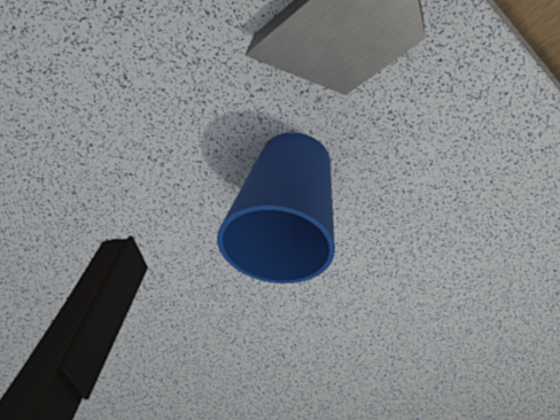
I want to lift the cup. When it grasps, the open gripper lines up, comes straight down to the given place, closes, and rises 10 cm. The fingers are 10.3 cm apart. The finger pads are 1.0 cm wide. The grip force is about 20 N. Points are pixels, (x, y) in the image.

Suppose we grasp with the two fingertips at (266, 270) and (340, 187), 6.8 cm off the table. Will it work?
Yes
